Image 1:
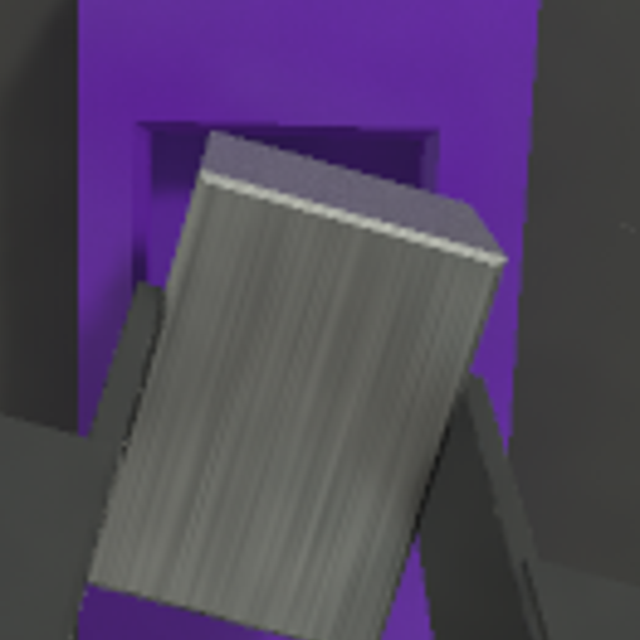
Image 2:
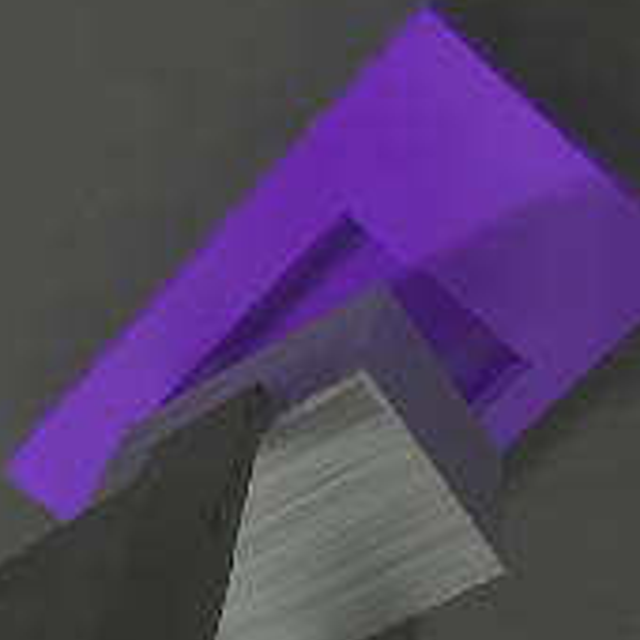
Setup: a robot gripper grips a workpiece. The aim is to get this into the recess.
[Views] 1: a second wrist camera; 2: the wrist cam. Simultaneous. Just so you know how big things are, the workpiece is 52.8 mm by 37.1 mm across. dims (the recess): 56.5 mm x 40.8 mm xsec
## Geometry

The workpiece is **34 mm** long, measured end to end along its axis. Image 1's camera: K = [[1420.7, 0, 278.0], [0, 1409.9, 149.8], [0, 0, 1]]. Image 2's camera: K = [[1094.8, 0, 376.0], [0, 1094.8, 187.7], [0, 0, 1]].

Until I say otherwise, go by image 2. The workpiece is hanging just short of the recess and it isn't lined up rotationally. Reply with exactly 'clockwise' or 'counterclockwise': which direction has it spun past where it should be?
clockwise
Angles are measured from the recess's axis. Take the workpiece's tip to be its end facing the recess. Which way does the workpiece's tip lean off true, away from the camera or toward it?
Toward
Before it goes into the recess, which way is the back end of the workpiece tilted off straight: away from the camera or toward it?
The back end is tilted 2° away from the camera.
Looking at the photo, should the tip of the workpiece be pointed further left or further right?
It should be pointed further left.
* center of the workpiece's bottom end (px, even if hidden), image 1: (286, 341)
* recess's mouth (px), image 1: (280, 321)
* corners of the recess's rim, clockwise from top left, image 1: (146, 134), (425, 142), (407, 497), (142, 490)
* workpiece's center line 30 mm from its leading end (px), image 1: (289, 414)
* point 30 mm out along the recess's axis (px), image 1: (279, 396)
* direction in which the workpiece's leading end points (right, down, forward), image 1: [-0.01, -0.16, 0.99]
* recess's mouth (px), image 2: (329, 398)
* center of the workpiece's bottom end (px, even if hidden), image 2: (314, 435)
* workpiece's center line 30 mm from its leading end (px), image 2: (286, 539)
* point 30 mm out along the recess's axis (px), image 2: (313, 484)
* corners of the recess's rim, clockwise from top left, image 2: (350, 219), (516, 366), (311, 561), (148, 429)
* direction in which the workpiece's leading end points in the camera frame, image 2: [0.08, -0.30, 0.95]
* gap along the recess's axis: 13 mm
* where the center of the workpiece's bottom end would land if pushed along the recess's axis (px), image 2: (320, 400)
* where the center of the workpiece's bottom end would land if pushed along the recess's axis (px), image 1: (286, 311)
